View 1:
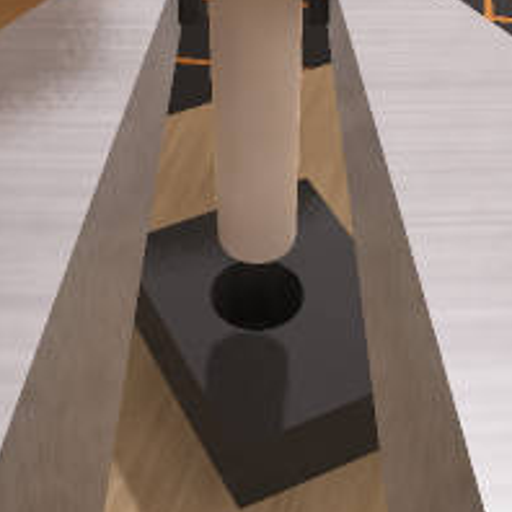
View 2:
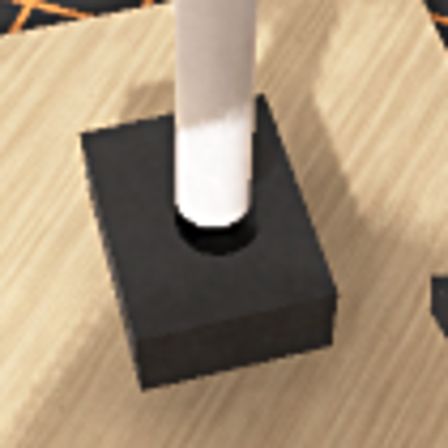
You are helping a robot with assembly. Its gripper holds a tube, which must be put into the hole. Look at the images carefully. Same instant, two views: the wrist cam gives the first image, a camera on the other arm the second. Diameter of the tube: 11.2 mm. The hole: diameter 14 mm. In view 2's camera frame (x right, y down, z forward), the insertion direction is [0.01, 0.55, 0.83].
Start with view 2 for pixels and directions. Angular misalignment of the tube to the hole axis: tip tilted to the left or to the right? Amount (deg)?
Left, 1°

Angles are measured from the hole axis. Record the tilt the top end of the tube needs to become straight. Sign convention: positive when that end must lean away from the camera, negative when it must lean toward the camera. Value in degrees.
-5°

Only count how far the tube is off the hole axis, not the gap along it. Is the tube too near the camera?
Yes

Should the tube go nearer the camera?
No
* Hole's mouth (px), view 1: (256, 294)
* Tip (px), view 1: (256, 232)
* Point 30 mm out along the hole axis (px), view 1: (255, 150)
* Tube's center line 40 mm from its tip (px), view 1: (255, 32)
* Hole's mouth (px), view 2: (218, 219)
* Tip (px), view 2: (213, 198)
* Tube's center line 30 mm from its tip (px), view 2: (215, 56)
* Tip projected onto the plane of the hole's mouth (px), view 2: (214, 235)
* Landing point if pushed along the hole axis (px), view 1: (257, 278)
